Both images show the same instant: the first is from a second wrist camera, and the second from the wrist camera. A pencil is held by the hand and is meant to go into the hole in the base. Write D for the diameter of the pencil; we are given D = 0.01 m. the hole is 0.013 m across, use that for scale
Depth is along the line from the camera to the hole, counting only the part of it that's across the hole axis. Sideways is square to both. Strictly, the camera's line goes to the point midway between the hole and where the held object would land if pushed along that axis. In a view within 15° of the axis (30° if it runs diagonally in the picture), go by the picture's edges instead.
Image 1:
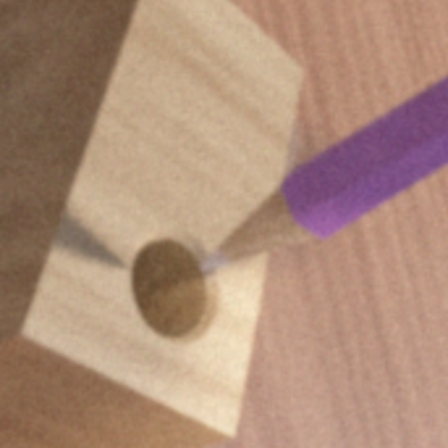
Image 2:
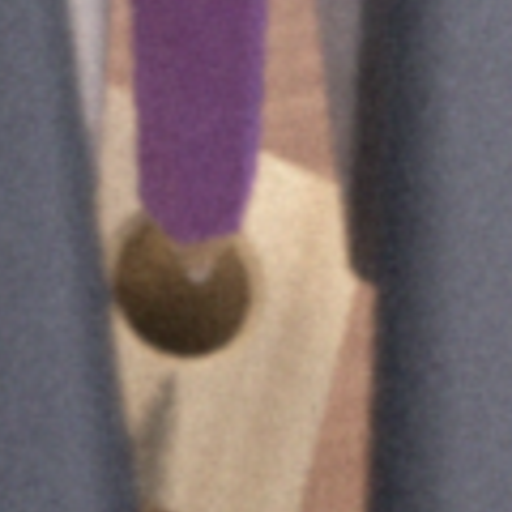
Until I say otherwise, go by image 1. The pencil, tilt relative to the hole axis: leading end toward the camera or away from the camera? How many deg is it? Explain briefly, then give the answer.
If it were straight, the pencil would be seen about 53° from end-on
It's seen about 58° from end-on
Its back end leans 58 - 53 = 5° away from the camera, so its leading end points toward the camera
So: toward, 5 degrees
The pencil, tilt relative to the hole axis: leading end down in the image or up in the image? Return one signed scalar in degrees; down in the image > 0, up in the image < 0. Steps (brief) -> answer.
Leading end at [203, 267]
30 mm back along its center line: [405, 144]
If it were straight, that would be at [417, 193]
The difference has a component of 50.4 px up in the image
At about 8.14 px/mm, that's 50.4 / 8.14 = 6.2 mm
Its back end leans asin(6.2 / 30) = 12° that way, so its leading end points down in the image
So: 12
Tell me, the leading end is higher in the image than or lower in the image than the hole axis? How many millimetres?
higher, 0.9 mm
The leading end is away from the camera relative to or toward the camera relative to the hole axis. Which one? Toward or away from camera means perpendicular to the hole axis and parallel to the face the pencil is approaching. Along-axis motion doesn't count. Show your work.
Image 1: leading end at [203, 267], hole at [177, 284]
Image 2: leading end at [197, 275], hole at [184, 280]
Let g be the gap along the axis, d the offset away from image 1's camera, and s the offset downward in image 1
s ≈ -0.9 mm
In image 1 it looks 3.2 mm out along the axis: 0.78 g + 0.63 d = 3.2
In image 2 it looks 0.8 mm across the axis (right is positive): -0.74 d + 0.67 s = 0.8
Solving: g = 5.6 mm, d = -1.9 mm
So: toward
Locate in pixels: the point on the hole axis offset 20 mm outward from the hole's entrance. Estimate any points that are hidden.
[315, 236]
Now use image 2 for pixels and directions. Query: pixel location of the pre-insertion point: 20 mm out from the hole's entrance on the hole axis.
[239, 172]
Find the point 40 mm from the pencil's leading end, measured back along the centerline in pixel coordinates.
[200, 18]
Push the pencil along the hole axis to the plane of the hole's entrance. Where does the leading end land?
[182, 303]
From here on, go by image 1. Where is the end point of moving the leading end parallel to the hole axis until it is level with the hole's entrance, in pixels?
[164, 281]
